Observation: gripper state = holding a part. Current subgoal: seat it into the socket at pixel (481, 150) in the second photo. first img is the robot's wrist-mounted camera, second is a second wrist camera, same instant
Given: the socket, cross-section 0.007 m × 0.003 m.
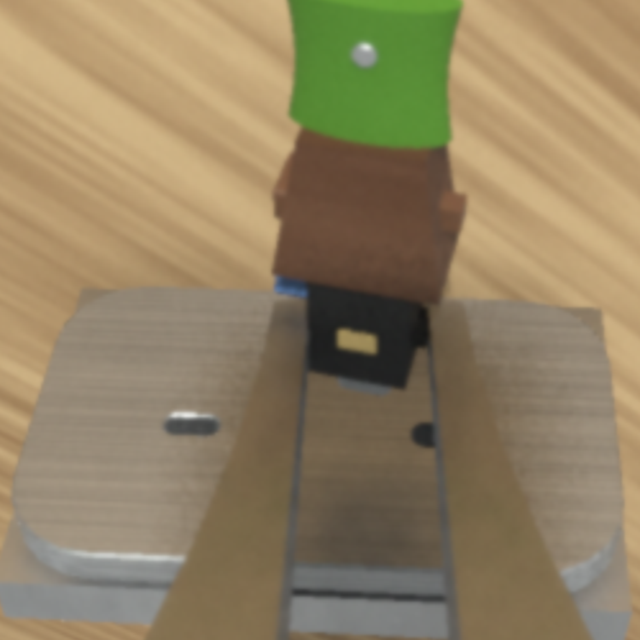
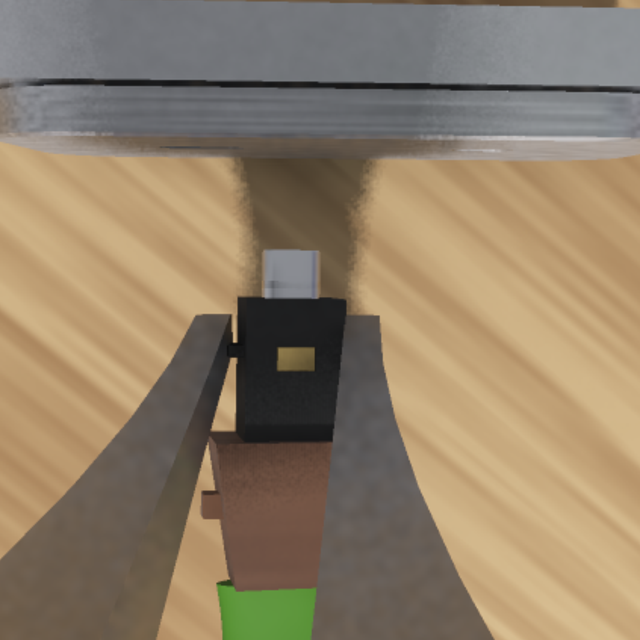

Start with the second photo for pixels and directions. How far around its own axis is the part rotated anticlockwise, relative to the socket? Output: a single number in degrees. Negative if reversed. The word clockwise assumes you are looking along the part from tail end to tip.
-10
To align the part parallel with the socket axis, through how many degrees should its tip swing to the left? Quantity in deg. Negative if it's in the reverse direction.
1
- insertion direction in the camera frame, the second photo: [0.01, -1.00, -0.07]
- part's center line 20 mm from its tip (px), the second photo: [288, 424]
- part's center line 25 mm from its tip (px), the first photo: [367, 227]
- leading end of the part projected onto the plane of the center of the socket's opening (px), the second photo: [291, 147]
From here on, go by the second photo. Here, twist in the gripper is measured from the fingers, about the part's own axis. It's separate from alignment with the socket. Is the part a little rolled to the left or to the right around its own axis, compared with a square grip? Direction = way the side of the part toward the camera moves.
right
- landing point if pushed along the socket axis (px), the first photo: [365, 447]
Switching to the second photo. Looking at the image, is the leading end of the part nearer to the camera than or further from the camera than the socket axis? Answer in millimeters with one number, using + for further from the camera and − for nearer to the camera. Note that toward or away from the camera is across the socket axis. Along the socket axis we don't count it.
-3.8
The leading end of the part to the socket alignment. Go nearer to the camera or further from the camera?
further
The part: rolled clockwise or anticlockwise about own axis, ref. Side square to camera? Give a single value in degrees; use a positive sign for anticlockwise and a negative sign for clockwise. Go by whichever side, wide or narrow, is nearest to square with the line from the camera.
-9
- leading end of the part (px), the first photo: [365, 383]
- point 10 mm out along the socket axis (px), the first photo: [183, 370]
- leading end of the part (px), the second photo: [291, 250]
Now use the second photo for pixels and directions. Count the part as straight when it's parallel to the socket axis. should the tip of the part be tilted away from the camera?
no
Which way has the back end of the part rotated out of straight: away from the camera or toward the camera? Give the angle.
Toward the camera, 2°
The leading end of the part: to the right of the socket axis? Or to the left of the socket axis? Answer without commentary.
left
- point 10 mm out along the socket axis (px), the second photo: [480, 235]
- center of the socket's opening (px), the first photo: [191, 424]
